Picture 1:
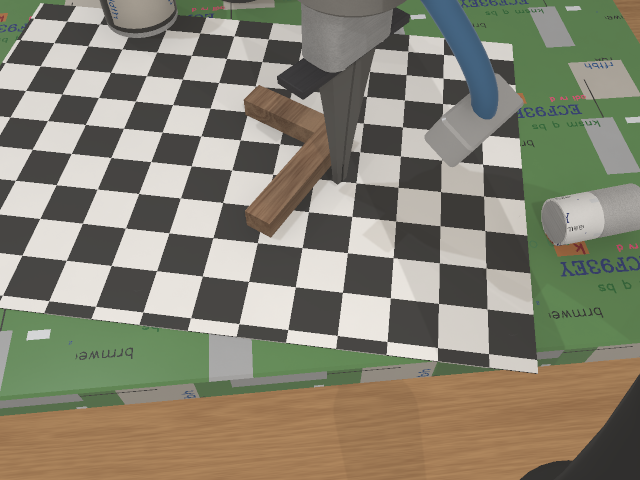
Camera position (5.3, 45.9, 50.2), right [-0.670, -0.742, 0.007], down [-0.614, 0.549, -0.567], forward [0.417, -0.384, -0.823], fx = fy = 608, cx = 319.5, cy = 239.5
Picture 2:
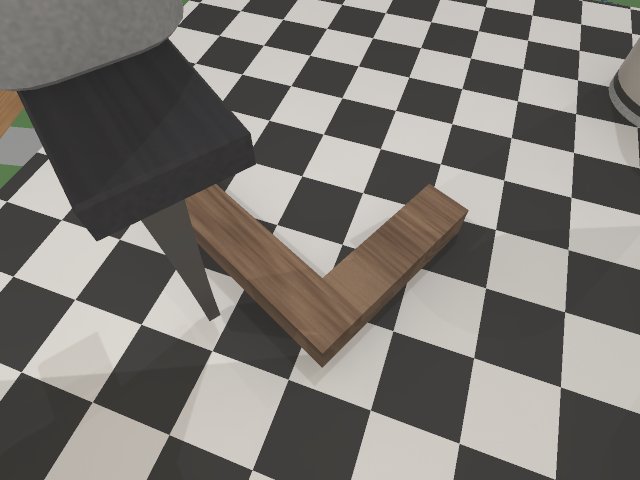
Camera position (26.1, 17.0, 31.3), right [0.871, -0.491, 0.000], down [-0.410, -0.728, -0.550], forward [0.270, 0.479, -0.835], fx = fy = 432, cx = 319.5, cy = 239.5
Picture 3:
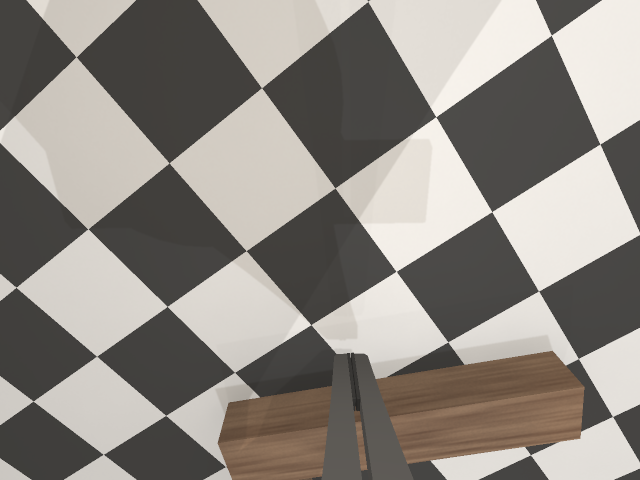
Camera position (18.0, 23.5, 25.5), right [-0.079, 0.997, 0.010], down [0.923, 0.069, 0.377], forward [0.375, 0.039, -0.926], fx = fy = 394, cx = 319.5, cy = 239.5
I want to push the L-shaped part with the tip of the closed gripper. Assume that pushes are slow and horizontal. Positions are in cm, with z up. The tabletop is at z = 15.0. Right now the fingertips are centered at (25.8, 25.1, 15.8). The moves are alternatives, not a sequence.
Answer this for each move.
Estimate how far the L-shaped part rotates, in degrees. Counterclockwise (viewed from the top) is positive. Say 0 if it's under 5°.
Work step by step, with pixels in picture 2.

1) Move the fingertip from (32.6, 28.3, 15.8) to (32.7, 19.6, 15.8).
Center of mass: (303, 252)
Path: (323, 188) to (441, 345)
Looking along the push, its line passes 2.5 cm left of the center of mass.
Pushing on the left turns it clockwise.
Answer: -32

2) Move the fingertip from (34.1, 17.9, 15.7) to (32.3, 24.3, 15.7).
Center of mass: (303, 252)
Path: (501, 368) to (363, 256)
Looking along the push, its line passes 1.7 cm right of the center of mass.
Pushing on the right turns it counterclockwise.
Answer: 9

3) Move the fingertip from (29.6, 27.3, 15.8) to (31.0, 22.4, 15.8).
Center of mass: (303, 252)
Path: (276, 230) to (362, 306)
Looking along the push, its line passes 0.1 cm right of the center of mass.
That leaves almost no lever to turn it.
Answer: 0

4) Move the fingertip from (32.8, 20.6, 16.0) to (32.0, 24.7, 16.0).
Center of mass: (303, 252)
Path: (429, 319) to (352, 248)
Looking along the push, its line passes 1.6 cm right of the center of mass.
Pushing on the right turns it counterclockwise.
Answer: 10

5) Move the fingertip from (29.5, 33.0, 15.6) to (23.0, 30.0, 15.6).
Center of mass: (303, 252)
Path: (223, 152) to (107, 250)
Looking along the push, its line passes 6.9 cm right of the center of mass.
Pushing on the right turns it counterclockwise.
Answer: 34

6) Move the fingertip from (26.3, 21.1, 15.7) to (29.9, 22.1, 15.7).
Center of mass: (303, 252)
Path: (269, 397) to (342, 326)
Looking along the push, its line passes 3.4 cm right of the center of mass.
Pushing on the right turns it counterclockwise.
Answer: 13
